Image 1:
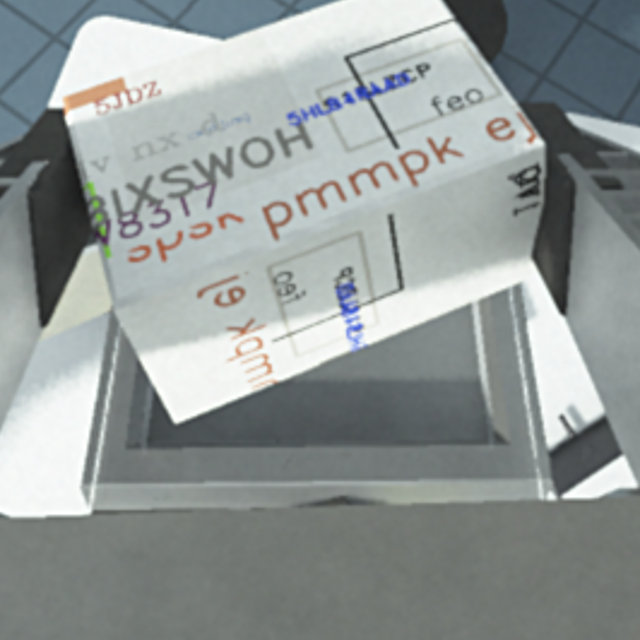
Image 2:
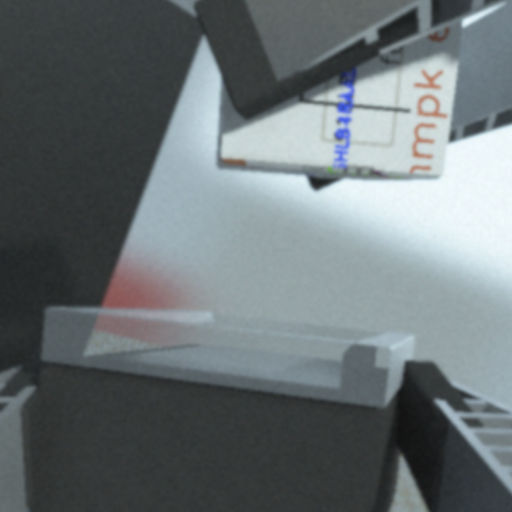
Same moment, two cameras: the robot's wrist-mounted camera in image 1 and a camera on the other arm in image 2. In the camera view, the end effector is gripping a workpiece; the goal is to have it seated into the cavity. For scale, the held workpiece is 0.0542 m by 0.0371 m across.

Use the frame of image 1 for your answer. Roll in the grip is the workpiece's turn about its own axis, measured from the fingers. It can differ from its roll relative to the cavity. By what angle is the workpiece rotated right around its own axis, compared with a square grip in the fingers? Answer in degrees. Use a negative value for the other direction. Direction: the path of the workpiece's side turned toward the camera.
19
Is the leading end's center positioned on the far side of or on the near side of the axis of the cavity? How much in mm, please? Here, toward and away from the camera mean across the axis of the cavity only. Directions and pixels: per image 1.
near side, 5.8 mm
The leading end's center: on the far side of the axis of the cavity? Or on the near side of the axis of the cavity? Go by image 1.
near side
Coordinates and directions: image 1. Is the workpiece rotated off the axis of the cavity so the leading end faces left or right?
right
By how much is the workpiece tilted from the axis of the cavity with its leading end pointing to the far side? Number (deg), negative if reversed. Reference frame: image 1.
1
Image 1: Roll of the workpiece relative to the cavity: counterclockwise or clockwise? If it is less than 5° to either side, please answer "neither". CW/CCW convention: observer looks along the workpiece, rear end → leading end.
counterclockwise
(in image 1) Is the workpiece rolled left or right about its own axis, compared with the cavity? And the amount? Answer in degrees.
right, 20°
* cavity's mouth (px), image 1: (319, 324)
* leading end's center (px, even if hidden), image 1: (320, 247)
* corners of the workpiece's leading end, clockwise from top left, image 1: (127, 224), (431, 111), (533, 273), (181, 418)
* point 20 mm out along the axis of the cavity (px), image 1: (319, 258)
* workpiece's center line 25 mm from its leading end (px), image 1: (293, 138)
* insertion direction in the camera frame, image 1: [-0.03, 0.70, 0.71]
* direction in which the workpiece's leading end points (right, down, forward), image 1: [0.12, 0.69, 0.72]
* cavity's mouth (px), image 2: (266, 323)
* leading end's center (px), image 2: (310, 173)
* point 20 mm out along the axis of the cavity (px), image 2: (276, 226)
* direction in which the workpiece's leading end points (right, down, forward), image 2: [-0.08, 0.97, 0.22]
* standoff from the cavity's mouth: 30.9 mm
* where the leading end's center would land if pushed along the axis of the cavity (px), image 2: (293, 326)
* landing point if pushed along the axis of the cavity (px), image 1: (319, 353)
